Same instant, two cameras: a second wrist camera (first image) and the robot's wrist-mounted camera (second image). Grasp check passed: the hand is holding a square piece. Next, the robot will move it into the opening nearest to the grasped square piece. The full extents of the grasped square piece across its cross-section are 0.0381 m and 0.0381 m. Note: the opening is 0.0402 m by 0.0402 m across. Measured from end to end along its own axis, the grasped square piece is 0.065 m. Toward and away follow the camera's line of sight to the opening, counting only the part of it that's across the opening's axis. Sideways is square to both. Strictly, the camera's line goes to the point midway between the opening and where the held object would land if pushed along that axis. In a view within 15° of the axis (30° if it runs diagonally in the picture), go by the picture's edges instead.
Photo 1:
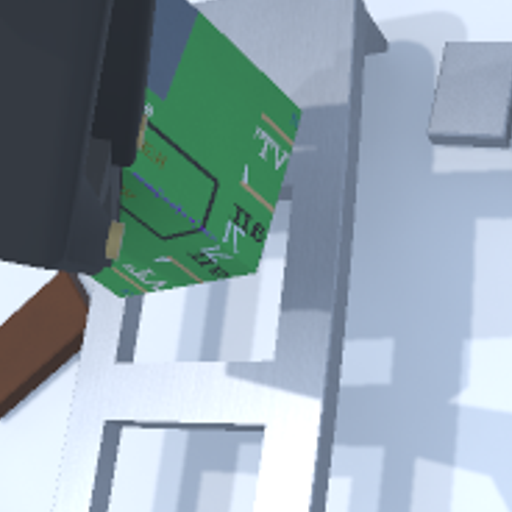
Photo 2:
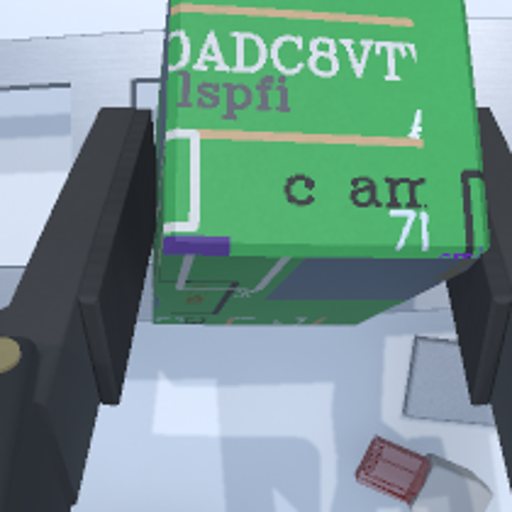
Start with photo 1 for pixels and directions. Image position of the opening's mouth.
[202, 275]

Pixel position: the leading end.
[213, 209]

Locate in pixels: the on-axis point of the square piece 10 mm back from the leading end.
[180, 182]

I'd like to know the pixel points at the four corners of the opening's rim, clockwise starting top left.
[142, 202], [293, 184], [273, 360], [114, 362]

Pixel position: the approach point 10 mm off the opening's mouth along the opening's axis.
[180, 258]

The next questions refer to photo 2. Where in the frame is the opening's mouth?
[225, 167]

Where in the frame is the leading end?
[253, 226]

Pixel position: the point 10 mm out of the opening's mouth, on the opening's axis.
[221, 165]

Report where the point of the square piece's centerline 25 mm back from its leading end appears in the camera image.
[275, 189]

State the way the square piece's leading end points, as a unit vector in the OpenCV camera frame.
[-0.18, 0.31, 0.93]

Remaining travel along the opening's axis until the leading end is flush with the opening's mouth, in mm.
18.7 mm

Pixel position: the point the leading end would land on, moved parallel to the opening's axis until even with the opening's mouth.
[258, 224]

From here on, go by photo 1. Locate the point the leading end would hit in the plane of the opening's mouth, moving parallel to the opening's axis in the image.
[254, 244]

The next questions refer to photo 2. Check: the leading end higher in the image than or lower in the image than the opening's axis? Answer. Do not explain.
lower

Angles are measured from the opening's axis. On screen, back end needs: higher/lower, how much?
Lower, 15°

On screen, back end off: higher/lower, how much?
Higher, 15°

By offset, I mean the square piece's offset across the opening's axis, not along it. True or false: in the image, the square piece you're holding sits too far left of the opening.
False

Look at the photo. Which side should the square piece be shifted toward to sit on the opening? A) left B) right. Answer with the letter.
A

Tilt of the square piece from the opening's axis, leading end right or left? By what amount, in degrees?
11° left

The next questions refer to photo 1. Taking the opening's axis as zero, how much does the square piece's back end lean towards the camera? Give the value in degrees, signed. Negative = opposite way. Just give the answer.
-18

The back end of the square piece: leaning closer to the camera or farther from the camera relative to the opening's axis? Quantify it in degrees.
18° farther
